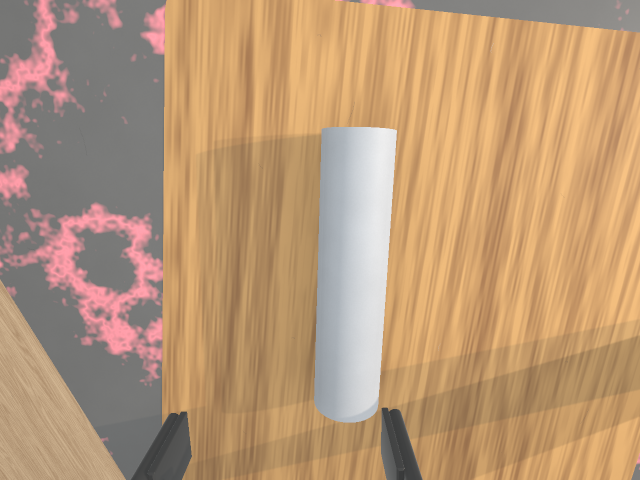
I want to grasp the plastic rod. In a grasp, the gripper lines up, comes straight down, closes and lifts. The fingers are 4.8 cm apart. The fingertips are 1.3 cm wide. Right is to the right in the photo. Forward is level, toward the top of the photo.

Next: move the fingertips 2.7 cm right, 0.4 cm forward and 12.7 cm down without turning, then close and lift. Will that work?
Yes
